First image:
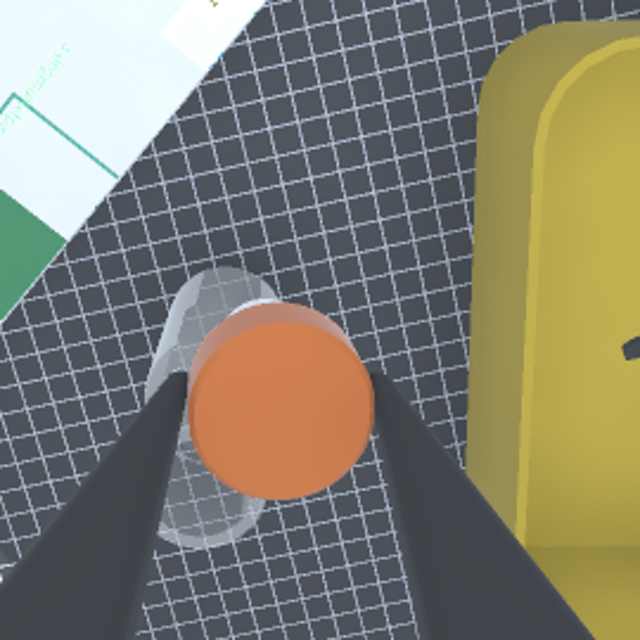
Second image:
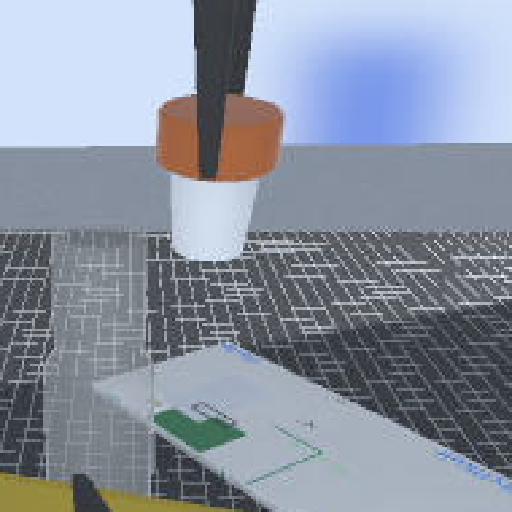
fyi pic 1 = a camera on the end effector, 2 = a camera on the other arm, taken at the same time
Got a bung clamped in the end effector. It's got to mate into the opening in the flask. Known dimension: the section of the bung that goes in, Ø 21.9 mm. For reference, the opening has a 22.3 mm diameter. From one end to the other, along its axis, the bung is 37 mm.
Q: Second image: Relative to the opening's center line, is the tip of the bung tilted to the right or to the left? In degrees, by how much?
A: 1.8 degrees left
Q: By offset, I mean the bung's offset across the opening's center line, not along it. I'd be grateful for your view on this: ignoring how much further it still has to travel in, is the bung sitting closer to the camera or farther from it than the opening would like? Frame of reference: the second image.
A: closer
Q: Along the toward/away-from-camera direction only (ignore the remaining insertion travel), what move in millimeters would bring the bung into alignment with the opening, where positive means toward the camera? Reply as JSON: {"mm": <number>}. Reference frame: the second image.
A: {"mm": -20.2}
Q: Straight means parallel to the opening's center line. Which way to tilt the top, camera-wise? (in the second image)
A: Away from the camera.
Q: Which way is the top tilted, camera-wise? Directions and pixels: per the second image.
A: Toward the camera.
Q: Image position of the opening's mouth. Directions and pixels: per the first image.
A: (199, 489)
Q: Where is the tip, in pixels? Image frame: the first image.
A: (264, 342)
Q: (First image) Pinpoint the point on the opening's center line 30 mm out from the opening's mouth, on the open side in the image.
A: (185, 574)
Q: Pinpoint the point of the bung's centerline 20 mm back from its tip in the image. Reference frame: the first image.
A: (273, 378)
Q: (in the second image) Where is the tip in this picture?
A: (207, 247)
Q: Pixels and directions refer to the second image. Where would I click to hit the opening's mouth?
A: (99, 234)
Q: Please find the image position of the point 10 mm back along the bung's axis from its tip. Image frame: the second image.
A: (210, 212)
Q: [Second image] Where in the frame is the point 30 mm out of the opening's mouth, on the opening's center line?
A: (99, 131)
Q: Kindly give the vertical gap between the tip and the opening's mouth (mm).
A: 2.8
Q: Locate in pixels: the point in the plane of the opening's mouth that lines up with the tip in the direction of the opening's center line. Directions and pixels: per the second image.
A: (206, 257)
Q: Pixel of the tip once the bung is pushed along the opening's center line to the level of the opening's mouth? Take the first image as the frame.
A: (264, 337)
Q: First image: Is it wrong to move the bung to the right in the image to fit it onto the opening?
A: Yes
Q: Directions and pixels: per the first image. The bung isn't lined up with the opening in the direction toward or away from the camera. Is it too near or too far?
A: Too near
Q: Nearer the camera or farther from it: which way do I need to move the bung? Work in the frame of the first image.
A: Farther from it.
